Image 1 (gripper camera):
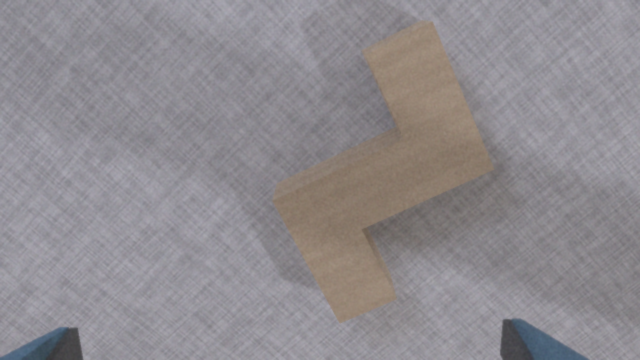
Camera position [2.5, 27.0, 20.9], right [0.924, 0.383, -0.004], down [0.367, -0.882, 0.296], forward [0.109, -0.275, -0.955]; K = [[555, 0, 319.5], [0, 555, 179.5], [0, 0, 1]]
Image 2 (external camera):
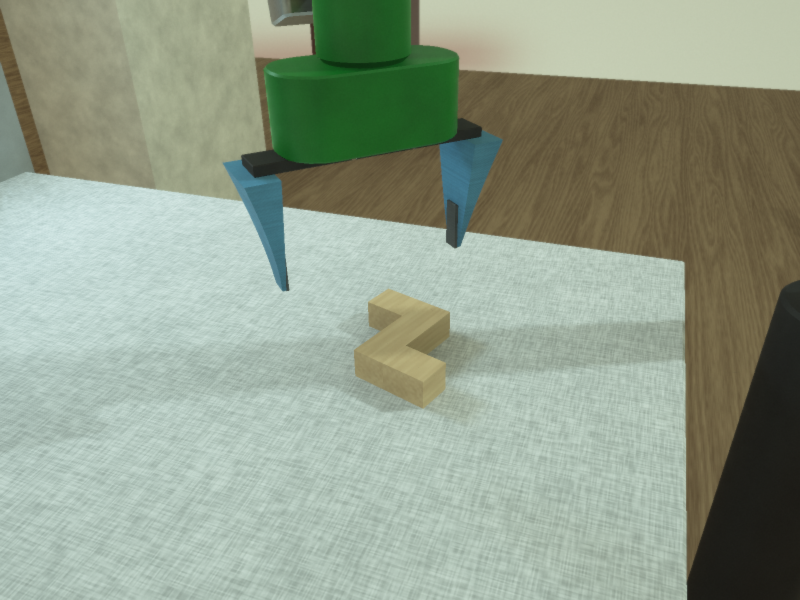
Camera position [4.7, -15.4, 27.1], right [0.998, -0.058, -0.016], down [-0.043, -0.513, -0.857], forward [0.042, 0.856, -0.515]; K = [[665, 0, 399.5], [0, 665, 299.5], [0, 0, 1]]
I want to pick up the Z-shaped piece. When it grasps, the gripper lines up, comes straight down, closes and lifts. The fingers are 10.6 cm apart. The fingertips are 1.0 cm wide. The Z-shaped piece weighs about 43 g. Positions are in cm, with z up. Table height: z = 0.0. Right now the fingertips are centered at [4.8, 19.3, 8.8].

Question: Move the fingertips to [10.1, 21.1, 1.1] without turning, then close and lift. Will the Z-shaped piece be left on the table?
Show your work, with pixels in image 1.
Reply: Open fingertips: [309, 238] and [583, 232]
Their height above the table: 1.1 cm
Way in: a finger hits the Z-shaped piece at [304, 254].
Answer: Yes
